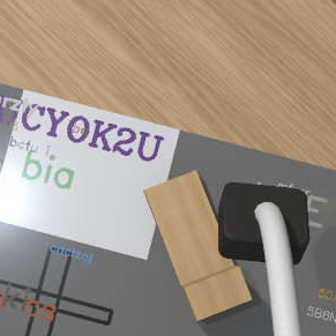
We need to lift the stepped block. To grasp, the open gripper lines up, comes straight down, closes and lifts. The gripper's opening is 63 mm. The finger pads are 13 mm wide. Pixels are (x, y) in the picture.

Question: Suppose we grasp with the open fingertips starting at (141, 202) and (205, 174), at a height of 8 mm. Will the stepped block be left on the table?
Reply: No.
